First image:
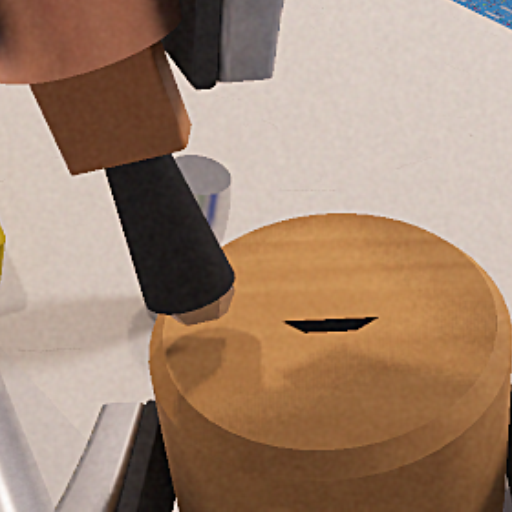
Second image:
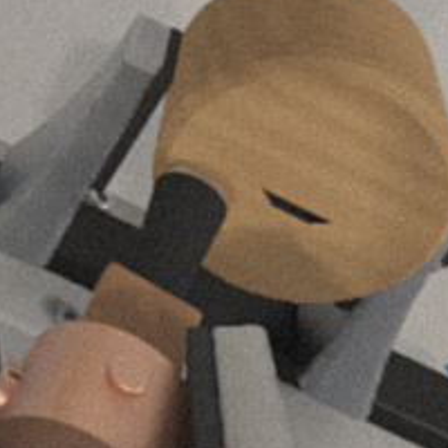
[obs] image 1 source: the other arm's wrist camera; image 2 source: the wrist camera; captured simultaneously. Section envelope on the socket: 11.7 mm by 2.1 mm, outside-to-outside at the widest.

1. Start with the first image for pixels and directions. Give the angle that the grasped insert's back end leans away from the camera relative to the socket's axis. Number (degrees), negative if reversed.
-1

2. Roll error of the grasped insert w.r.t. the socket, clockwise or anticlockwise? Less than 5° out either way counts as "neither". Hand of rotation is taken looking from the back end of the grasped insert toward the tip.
neither

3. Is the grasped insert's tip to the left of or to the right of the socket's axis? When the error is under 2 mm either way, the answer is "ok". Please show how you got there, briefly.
Tip at [203, 320], socket at [330, 325]
Gap along the axis ≈ 2.0 mm
Pushed straight in, it lands at [205, 333]
Its miss has a component of 125.2 px to the left
Scale that way ≈ 8.65 px/mm
Offset = 125.2 / 8.65 = 14.5 mm
Answer: Left

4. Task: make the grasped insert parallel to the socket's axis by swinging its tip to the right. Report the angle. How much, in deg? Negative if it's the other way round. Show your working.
Tip at [203, 320]
30 mm back along its center line: [112, 99]
If it were straight, that would be at [164, 86]
The difference has a component of 53.4 px to the left
At about 10.43 px/mm, that's 53.4 / 10.43 = 5.1 mm
Its back end leans asin(5.1 / 30) = 10° that way, so its tip points to the right
Answer: -10
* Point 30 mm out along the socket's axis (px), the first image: [313, 95]
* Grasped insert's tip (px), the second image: [199, 176]
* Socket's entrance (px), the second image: [294, 210]
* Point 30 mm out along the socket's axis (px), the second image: [296, 392]
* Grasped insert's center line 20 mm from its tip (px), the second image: [158, 277]
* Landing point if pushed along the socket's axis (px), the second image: [201, 167]
